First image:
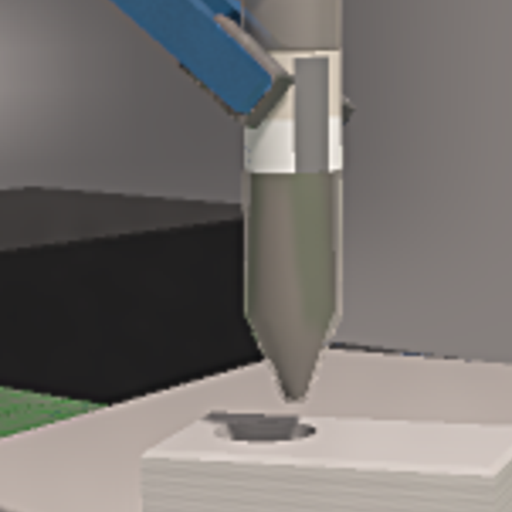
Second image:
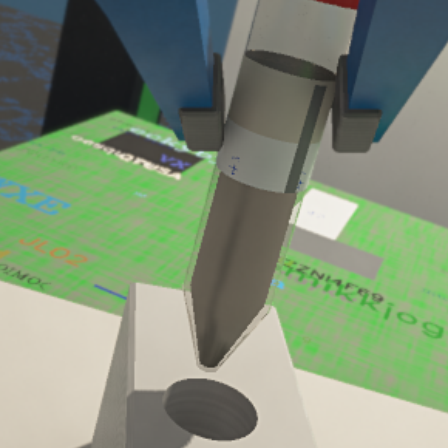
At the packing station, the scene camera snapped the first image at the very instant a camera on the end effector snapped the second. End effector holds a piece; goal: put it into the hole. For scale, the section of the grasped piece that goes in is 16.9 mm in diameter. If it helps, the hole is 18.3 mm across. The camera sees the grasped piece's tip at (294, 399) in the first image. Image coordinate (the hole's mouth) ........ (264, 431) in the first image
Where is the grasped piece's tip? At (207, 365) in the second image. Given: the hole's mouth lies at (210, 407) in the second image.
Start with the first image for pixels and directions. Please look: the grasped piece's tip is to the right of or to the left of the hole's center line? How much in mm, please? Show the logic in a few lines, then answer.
Tip at (294, 399), hole at (264, 431)
Gap along the axis ≈ 5.5 mm
Pushed straight in, it lands at (295, 430)
Its miss has a component of 30.3 px to the right
Scale that way ≈ 5.76 px/mm
Offset = 30.3 / 5.76 = 5.3 mm
Final answer: 5.3 mm right
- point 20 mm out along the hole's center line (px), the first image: (263, 317)
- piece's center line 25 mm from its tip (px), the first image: (293, 256)
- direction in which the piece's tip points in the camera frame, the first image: [0.02, 0.99, 0.16]
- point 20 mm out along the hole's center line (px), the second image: (237, 314)
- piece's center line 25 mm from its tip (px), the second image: (240, 248)
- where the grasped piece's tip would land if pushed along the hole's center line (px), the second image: (200, 390)
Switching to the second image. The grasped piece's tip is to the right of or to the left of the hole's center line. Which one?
left
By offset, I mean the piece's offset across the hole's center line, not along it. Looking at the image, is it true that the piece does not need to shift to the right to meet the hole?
No
